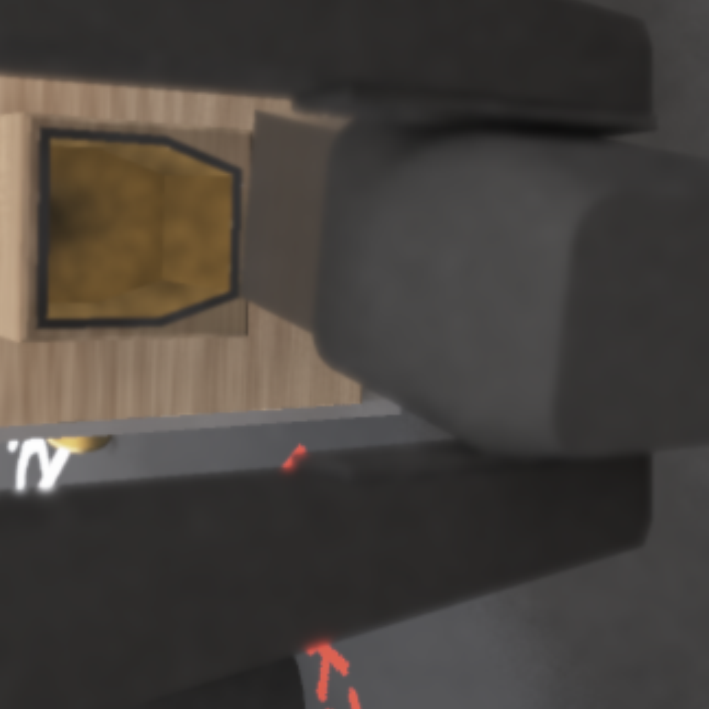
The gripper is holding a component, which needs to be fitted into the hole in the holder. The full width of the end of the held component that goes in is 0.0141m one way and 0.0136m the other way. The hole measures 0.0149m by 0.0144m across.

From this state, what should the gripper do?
Tilt the component's tail end 8° toward the top of the picture, pivoting on its tip. Move the component 2.9 mm toward the bottom of the picture and 7.2 mm toward the viewer. Then slide it straight in.
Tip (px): (336, 207)
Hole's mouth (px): (143, 231)
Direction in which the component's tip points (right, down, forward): [-0.64, -0.20, 0.74]
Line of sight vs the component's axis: 28°
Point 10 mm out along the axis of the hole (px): (188, 235)
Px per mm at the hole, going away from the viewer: 12.2
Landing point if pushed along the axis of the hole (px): (229, 202)
